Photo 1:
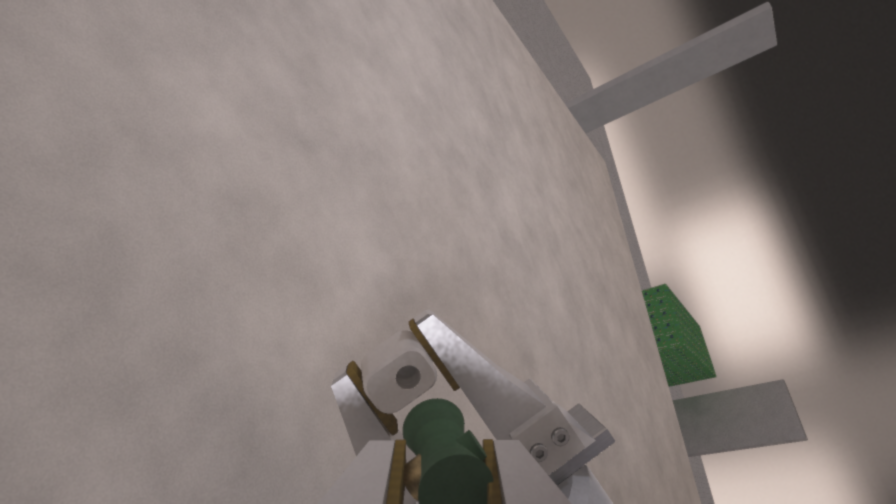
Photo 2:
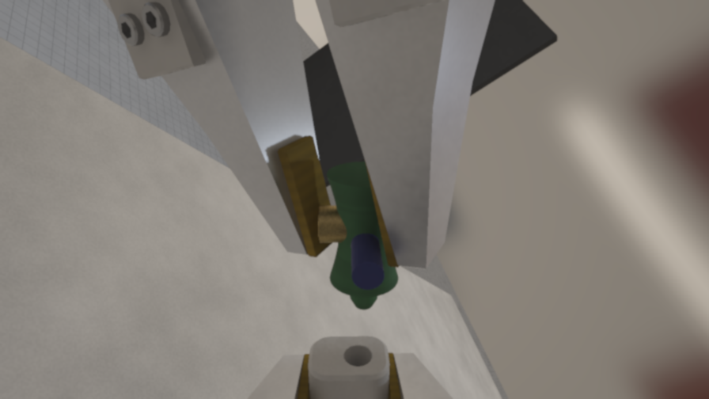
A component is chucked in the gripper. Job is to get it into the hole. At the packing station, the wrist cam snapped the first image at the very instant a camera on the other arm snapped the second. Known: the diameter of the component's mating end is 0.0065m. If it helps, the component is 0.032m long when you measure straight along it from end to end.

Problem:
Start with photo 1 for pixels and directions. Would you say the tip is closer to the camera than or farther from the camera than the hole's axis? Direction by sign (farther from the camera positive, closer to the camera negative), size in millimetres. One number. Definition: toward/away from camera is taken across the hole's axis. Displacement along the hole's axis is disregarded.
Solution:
+3
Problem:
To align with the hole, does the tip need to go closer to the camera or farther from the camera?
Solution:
Closer
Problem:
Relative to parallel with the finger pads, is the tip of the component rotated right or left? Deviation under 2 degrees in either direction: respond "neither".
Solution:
Left
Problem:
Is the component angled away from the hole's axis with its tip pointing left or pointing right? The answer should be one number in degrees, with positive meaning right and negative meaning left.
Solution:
0.0
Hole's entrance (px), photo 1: x=408, y=377
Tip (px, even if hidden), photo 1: x=428, y=413
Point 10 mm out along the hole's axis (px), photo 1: x=413, y=392
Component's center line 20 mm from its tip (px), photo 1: x=443, y=455
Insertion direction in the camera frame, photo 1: [-0.21, -0.17, 0.96]
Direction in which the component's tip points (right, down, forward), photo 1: [-0.21, -0.17, 0.96]
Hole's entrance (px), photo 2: x=357, y=355
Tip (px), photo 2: x=363, y=304
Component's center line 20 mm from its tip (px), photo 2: x=364, y=227
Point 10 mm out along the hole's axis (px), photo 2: x=358, y=324
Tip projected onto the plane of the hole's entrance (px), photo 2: x=363, y=364
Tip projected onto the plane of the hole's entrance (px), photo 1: x=417, y=383
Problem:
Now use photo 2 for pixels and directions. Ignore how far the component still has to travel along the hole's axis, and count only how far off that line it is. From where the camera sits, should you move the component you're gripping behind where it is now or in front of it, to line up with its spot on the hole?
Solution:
Behind
